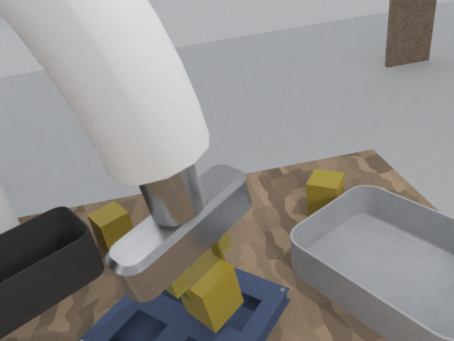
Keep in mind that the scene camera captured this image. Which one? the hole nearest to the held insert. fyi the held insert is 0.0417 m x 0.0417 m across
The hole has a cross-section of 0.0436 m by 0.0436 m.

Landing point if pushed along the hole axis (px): (217, 317)
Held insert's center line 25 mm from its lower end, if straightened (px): (211, 289)

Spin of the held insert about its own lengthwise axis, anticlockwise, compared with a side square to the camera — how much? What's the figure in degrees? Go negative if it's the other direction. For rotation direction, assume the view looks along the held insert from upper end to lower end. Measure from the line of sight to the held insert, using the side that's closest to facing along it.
29

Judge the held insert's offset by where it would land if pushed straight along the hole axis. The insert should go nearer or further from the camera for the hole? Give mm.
Further, 8.1 mm.

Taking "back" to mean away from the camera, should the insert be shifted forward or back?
back
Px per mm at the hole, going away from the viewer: 0.8

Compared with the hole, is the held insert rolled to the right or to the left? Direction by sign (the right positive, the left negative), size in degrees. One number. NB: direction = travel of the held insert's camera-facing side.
-10
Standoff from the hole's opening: 16.8 mm
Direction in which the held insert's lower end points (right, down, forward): [0.20, 0.80, 0.57]
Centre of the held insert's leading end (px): (215, 306)
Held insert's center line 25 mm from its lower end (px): (209, 291)
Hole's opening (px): (233, 307)

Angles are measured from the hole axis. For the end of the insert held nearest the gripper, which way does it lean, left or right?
left

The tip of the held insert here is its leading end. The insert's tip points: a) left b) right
b

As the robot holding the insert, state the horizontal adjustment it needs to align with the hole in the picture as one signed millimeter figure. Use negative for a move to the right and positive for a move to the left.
-18.6 mm

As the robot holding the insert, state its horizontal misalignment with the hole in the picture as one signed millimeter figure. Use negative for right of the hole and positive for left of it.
+18.6 mm
